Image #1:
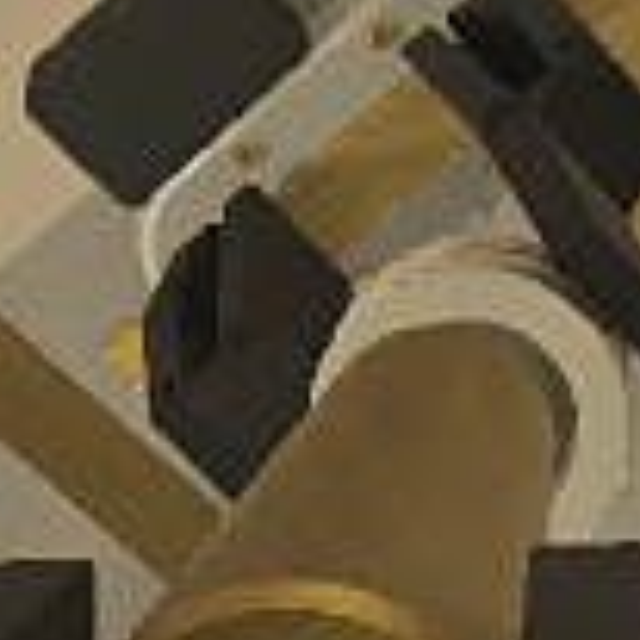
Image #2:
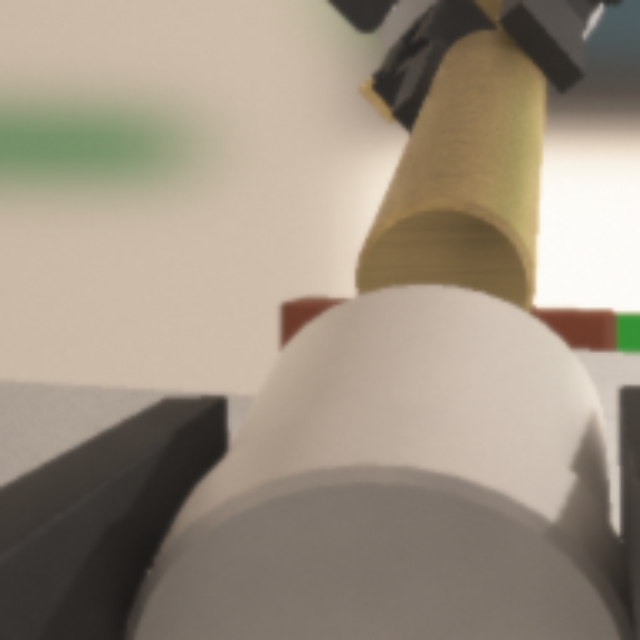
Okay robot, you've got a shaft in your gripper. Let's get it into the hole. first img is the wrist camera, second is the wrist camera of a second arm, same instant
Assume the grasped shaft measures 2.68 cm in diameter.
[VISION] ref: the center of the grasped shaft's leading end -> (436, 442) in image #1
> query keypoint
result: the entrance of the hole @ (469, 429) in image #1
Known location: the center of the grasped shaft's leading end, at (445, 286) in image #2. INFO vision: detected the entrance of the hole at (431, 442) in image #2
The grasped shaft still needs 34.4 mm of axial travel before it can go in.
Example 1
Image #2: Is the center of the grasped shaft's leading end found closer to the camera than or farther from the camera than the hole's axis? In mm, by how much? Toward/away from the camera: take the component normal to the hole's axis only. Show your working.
Tip at (445, 286), hole at (431, 442)
Gap along the axis ≈ 34.4 mm
Pushed straight in, it lands at (416, 409)
Its miss has a component of 29.9 px closer to the camera
Scale that way ≈ 7.35 px/mm
Offset = 29.9 / 7.35 = 4.1 mm
Answer: 4.1 mm closer

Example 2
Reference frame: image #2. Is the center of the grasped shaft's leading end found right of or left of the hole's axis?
left

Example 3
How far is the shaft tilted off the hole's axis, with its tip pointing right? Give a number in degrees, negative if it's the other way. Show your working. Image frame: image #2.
Tip at (445, 286)
50 mm back along its center line: (470, 174)
If it were straight, that would be at (470, 174)
The difference has a component of 0.0 px right
At about 5.32 px/mm, that's 0.0 / 5.32 = 0.0 mm
Its back end leans asin(0.0 / 50) = 0° that way
Answer: 0

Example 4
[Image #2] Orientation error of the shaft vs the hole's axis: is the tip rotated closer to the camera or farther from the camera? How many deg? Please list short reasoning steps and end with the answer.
Tip at (445, 286)
50 mm back along its center line: (470, 174)
If it were straight, that would be at (470, 174)
The difference has a component of 0.0 px closer to the camera
At about 4.99 px/mm, that's 0.0 / 4.99 = 0.0 mm
Its back end leans asin(0.0 / 50) = 0° that way
Answer: 0 degrees
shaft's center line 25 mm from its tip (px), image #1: (419, 486)
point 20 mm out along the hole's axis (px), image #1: (460, 457)
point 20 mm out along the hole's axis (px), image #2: (447, 361)
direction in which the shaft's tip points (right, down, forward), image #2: [0.01, 0.32, -0.95]
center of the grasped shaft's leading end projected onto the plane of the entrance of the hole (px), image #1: (454, 395)
